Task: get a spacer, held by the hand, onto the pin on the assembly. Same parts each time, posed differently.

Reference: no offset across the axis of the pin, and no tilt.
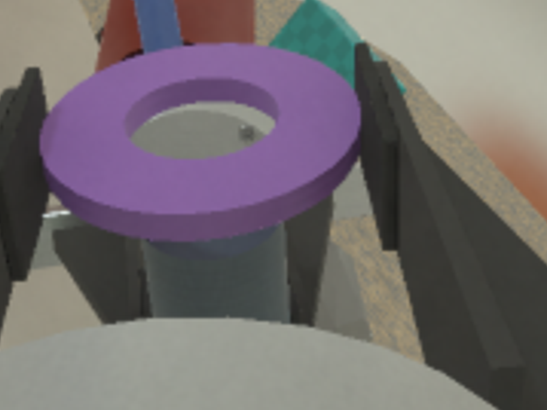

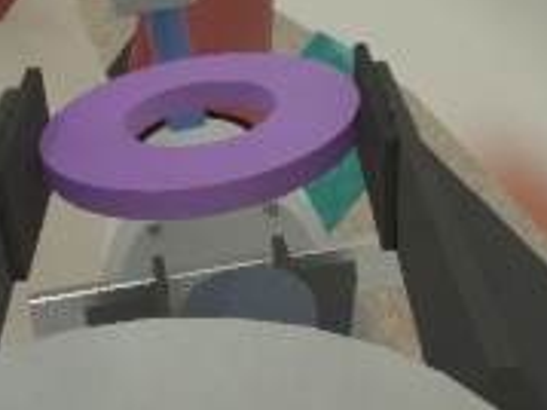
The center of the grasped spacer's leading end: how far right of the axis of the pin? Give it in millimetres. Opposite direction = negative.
-4.2
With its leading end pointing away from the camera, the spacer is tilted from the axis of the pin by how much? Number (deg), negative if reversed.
-6
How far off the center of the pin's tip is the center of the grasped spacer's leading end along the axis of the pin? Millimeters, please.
37.9 mm

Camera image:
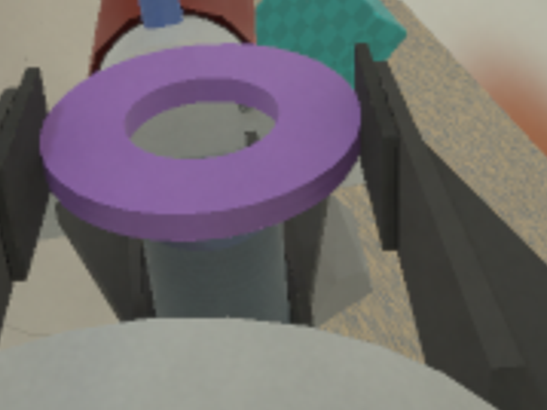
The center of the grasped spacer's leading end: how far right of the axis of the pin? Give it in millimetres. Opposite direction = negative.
+0.4
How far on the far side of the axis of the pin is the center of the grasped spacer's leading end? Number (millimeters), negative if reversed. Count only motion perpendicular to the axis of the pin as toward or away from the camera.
-2.2
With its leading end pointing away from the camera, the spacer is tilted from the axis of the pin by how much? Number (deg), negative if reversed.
-4
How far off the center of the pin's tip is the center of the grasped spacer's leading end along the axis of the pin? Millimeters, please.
15.1 mm

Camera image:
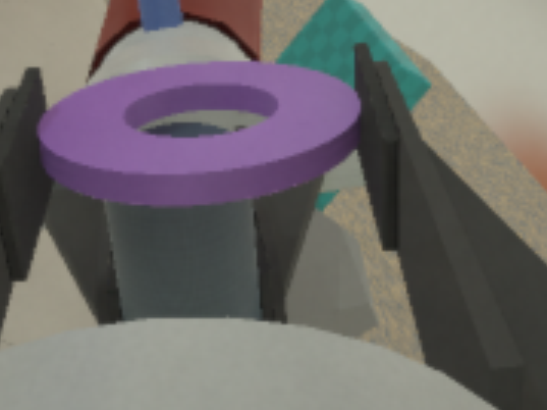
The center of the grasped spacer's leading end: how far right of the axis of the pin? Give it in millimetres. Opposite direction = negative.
+5.3
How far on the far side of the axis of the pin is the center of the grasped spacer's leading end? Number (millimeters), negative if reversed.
-1.3
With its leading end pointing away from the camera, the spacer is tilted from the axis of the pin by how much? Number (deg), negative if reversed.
-11
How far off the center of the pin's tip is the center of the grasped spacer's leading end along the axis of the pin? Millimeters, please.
5.2 mm

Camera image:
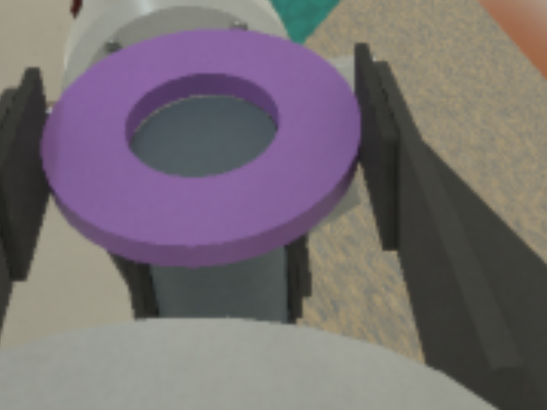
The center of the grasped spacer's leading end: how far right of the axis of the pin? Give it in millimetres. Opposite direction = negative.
0.0
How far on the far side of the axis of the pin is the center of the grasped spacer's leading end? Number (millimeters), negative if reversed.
0.0
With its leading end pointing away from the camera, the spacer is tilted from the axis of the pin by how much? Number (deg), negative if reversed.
0
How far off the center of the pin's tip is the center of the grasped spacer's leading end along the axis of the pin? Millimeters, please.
0.3 mm

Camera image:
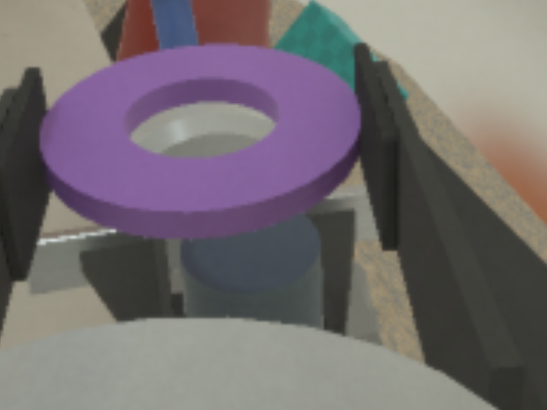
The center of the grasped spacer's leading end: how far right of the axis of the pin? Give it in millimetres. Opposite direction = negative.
-6.6
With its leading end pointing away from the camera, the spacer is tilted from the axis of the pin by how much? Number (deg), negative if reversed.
0
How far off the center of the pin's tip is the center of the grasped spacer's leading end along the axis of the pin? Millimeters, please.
23.1 mm
